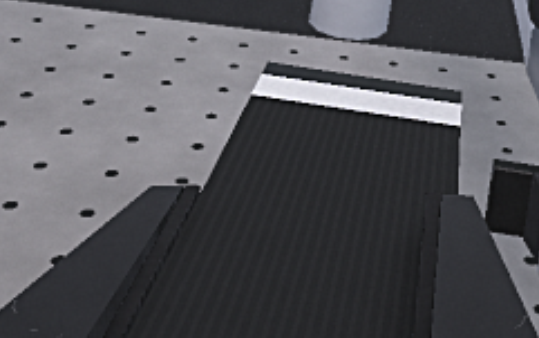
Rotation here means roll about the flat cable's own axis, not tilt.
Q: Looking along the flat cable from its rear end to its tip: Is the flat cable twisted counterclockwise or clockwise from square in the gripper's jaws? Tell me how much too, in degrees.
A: 7° clockwise

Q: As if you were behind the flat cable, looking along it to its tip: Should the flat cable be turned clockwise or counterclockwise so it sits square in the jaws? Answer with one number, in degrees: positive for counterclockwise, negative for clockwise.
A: 7

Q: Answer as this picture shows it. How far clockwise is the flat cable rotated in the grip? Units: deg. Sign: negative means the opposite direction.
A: 7
